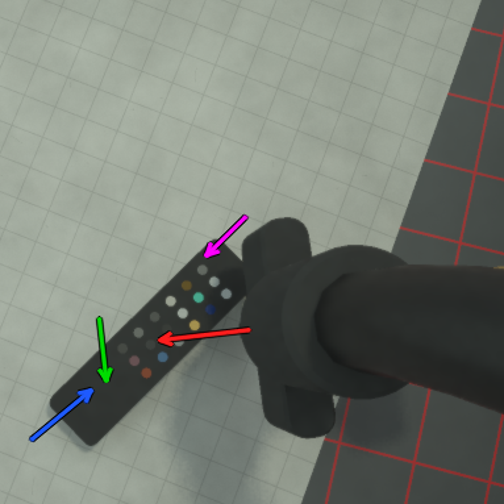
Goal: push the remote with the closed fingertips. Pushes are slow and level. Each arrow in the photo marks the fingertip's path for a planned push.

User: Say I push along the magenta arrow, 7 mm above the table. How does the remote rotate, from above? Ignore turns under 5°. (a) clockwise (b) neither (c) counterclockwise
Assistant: b
